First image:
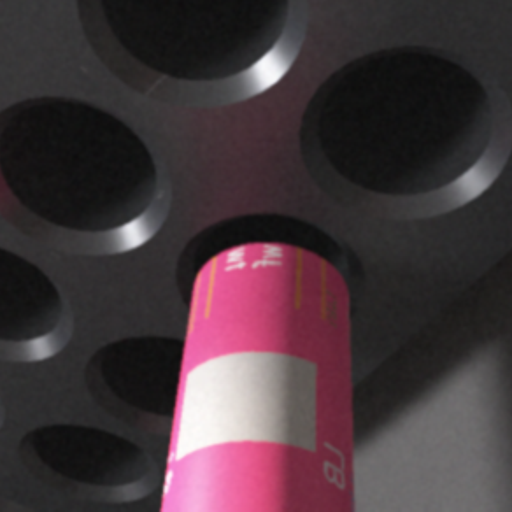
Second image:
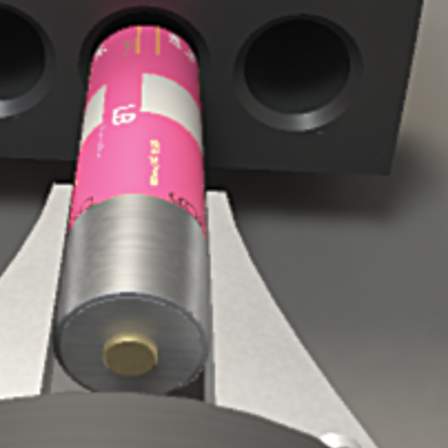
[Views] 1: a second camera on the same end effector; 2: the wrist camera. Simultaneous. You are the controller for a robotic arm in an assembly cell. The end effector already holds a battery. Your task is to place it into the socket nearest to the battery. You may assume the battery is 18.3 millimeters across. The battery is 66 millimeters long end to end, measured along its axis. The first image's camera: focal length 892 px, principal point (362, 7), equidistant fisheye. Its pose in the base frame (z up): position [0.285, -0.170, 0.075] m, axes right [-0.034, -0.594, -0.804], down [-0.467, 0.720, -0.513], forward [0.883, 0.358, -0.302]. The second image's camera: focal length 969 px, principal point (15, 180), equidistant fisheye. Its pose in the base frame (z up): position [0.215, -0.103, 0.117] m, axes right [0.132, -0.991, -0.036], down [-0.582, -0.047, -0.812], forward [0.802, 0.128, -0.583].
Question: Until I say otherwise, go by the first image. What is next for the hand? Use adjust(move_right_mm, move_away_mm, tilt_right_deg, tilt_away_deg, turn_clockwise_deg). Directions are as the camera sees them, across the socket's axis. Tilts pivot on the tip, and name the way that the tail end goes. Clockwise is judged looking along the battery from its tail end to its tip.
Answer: adjust(-0.3, -0.1, 0, 0, 0)
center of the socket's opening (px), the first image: (270, 283)
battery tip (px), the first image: (271, 296)
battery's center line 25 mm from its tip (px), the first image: (261, 473)
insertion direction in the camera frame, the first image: [-0.03, -0.47, 0.88]
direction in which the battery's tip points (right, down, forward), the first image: [-0.03, -0.47, 0.88]
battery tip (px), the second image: (144, 73)
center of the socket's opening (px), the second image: (144, 66)
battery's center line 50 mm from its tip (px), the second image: (135, 266)
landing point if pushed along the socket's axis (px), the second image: (145, 67)
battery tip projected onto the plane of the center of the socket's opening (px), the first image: (272, 284)
